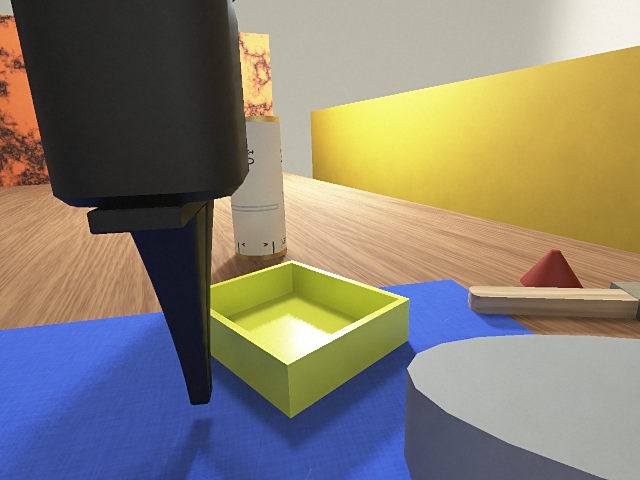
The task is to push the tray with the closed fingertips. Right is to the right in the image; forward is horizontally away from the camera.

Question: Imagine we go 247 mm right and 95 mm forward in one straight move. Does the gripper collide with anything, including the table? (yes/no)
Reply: yes
